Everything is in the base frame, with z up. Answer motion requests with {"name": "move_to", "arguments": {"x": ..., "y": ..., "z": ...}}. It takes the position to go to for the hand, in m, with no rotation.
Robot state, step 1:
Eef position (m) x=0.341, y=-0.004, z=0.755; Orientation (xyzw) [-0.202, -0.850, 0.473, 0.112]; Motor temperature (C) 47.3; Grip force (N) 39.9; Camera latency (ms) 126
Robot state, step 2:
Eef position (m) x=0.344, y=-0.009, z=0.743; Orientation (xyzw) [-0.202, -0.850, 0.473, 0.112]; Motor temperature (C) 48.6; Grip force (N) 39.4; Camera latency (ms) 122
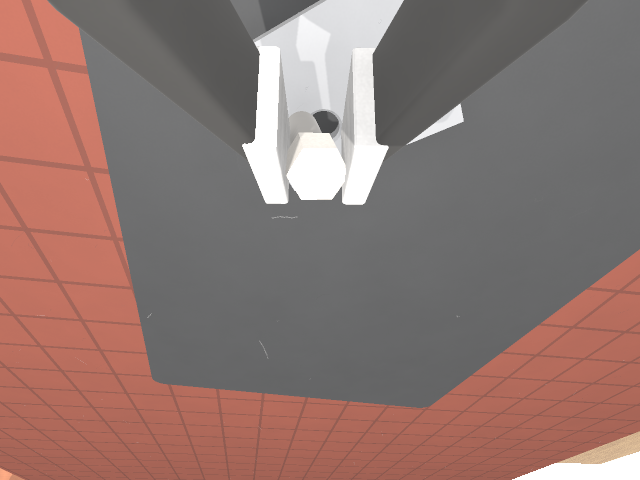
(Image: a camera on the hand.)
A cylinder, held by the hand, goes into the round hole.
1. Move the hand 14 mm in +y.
{"name": "move_to", "arguments": {"x": 0.344, "y": 0.005, "z": 0.743}}
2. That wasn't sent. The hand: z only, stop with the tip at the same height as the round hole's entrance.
{"name": "move_to", "arguments": {"x": 0.344, "y": -0.009, "z": 0.735}}
